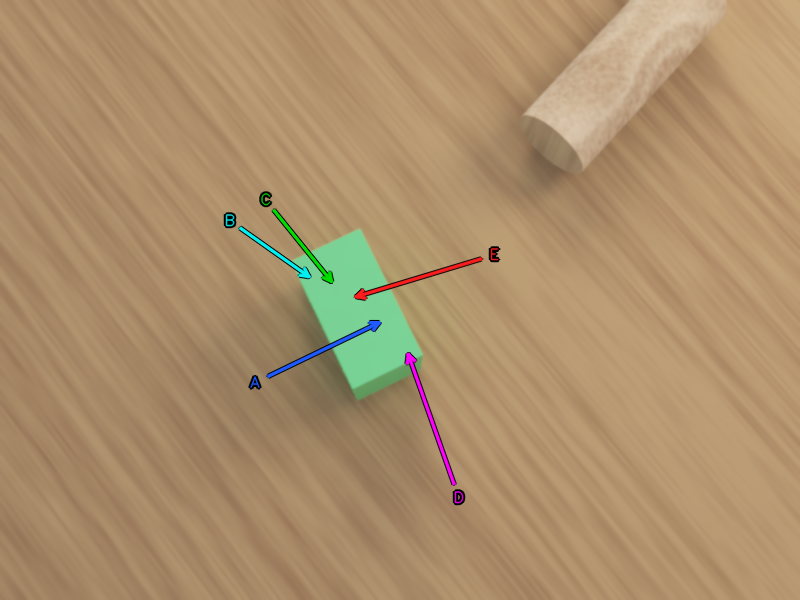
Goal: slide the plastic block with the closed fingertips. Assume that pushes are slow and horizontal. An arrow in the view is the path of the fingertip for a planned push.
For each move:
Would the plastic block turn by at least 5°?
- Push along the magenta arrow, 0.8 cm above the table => Yes.
